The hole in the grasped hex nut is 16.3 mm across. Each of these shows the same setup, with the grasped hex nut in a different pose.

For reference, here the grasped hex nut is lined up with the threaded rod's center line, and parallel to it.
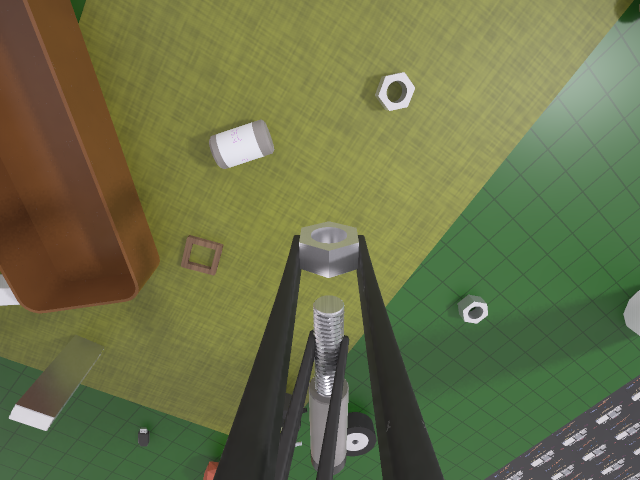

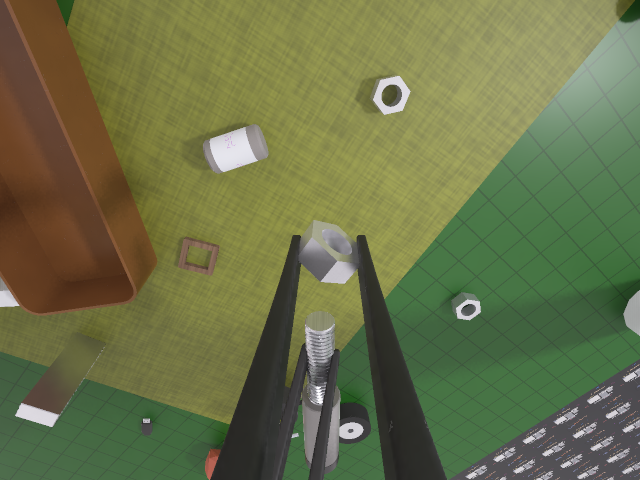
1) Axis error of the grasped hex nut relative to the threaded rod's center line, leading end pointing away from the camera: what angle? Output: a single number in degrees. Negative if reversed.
4

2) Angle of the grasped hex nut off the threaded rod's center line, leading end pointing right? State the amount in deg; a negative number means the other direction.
-33

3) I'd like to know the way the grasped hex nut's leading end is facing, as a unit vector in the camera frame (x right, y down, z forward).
[-0.53, 0.70, 0.47]

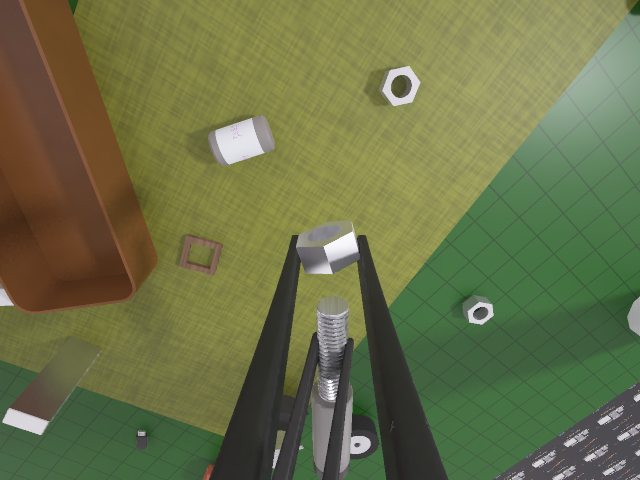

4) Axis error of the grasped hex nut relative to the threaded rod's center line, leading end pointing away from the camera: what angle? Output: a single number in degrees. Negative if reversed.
-5

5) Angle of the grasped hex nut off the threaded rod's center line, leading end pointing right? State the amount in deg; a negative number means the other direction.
17

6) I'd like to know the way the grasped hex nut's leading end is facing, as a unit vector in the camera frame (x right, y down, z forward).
[0.30, 0.88, 0.36]
